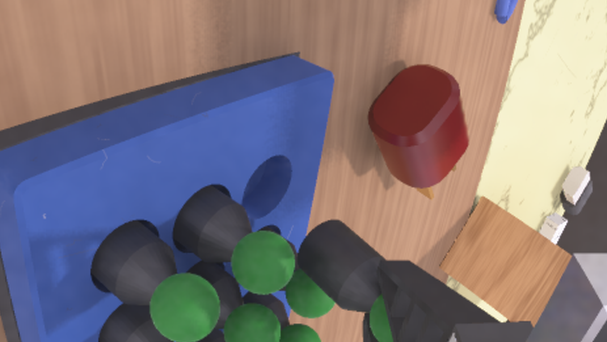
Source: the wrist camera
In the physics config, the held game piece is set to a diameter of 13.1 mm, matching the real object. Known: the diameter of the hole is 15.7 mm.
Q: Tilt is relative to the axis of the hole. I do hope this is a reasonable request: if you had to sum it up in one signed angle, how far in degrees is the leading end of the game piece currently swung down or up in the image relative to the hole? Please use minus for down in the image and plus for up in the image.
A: +7°
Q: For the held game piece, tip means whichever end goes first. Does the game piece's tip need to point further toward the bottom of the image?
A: Yes
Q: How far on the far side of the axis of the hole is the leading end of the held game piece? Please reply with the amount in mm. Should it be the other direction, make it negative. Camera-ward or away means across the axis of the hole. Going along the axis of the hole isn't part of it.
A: 3.2
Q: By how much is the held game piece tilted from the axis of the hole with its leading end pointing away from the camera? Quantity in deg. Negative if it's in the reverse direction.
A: 8
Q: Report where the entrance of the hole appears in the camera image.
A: (267, 187)
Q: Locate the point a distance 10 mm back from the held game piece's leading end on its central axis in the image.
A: (351, 272)
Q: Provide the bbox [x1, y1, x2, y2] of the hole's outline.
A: [241, 155, 291, 219]
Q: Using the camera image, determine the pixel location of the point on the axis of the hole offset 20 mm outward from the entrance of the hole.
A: (339, 233)
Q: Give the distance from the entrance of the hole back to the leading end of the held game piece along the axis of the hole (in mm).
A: 16.3
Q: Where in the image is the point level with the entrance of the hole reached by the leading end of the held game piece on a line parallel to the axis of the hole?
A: (264, 207)
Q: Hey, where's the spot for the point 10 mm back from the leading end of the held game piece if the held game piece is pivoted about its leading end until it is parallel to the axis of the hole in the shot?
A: (357, 269)
